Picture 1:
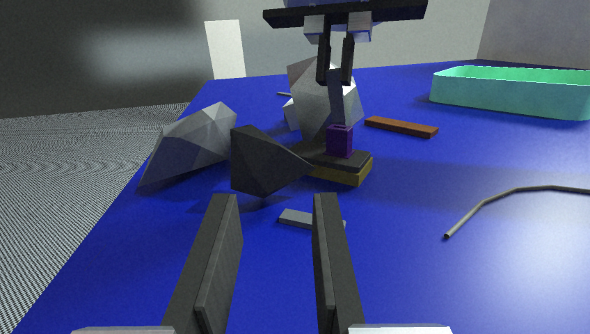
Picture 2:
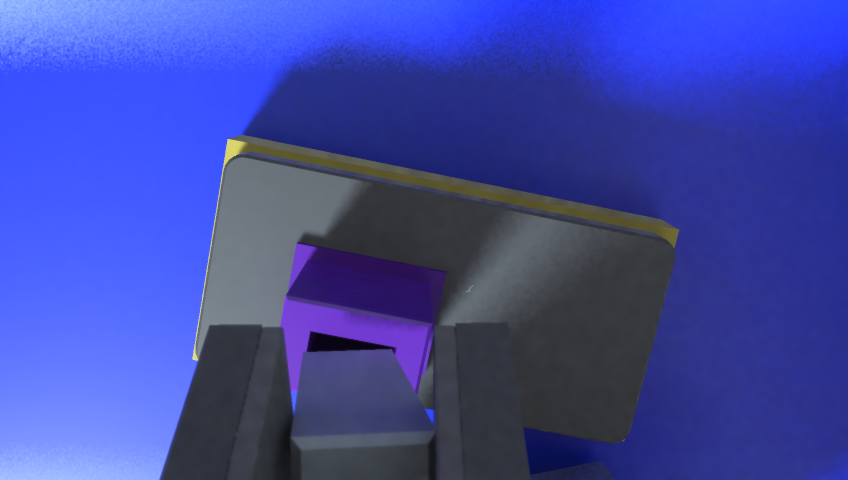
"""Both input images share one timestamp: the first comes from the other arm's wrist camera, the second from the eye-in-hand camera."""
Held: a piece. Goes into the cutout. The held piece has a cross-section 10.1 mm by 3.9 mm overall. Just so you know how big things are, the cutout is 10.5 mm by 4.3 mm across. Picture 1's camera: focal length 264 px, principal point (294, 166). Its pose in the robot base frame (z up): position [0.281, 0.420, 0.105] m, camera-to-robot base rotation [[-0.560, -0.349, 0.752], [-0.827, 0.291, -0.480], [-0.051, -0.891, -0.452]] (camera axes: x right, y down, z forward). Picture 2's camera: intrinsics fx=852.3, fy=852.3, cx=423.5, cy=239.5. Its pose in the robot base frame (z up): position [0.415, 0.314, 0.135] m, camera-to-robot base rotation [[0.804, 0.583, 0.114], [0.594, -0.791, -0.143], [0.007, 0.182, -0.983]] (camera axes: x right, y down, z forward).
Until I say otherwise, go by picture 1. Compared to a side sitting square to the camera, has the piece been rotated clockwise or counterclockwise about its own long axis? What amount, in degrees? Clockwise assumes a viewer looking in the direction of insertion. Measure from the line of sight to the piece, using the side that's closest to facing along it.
Unclear from this view: somewhere between 19° clockwise and 17° counterclockwise. A closer look or another angle would help.

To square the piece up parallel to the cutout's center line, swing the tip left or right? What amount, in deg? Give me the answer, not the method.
Left, 8°

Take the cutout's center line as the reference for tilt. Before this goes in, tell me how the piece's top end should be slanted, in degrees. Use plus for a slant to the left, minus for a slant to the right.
-8°

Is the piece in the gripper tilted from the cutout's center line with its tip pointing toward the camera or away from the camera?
Away

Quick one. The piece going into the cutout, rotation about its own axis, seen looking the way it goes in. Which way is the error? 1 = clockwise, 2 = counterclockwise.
2
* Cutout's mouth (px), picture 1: (339, 127)
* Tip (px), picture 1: (339, 121)
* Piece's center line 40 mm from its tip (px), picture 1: (332, 69)
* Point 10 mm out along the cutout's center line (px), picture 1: (339, 114)
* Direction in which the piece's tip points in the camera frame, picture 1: [0.21, 0.81, 0.54]
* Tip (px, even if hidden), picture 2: (347, 366)
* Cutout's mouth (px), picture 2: (350, 356)
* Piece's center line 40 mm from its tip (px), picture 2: (365, 464)
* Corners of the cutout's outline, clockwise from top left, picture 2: (310, 331), (396, 347), (389, 381), (304, 365)
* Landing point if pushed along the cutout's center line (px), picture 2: (350, 355)
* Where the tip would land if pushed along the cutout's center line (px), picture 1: (339, 127)

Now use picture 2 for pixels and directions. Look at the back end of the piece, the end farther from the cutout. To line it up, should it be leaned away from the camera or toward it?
Away

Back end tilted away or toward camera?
toward
